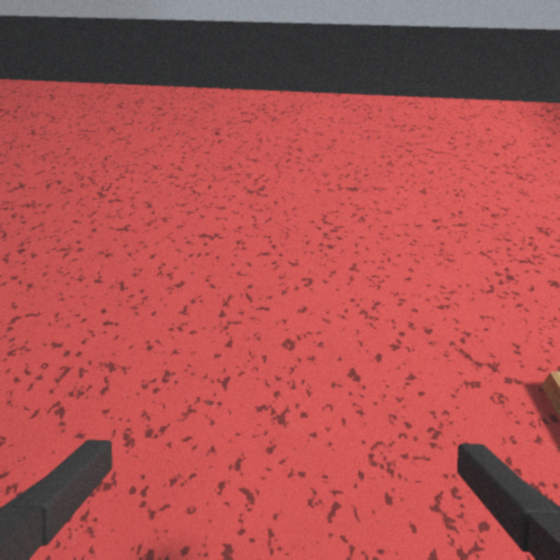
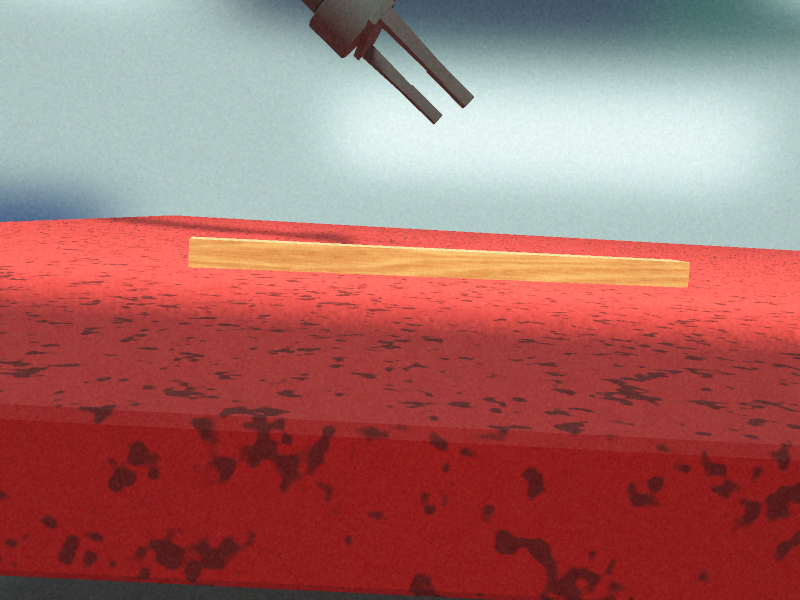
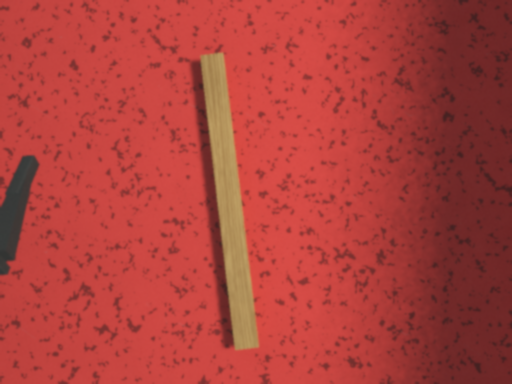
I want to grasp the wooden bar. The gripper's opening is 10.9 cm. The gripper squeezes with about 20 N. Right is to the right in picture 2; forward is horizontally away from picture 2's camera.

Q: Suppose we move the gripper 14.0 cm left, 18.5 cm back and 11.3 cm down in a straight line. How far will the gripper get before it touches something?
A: About 21.3 cm
